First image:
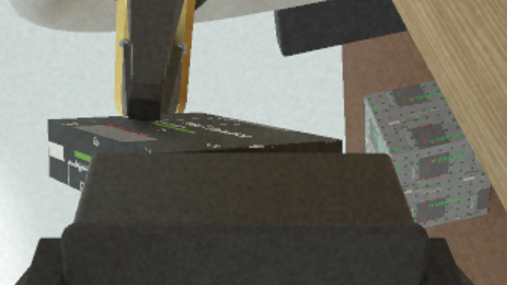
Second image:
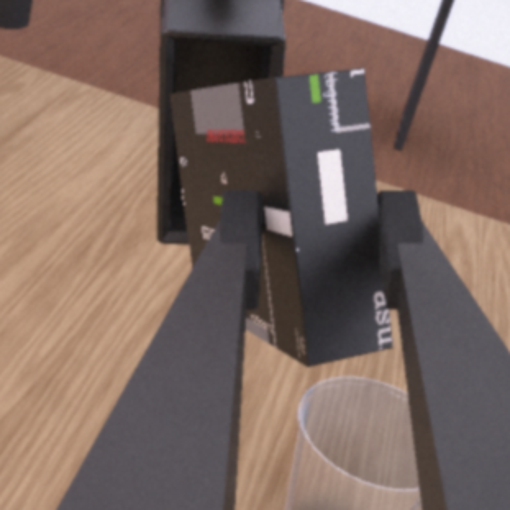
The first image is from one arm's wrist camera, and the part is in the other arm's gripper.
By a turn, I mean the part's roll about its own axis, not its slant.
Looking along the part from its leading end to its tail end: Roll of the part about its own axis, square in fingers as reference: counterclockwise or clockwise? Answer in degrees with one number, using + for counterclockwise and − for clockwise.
-7
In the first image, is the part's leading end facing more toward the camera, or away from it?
Toward
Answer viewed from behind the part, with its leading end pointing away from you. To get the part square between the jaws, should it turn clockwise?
Yes
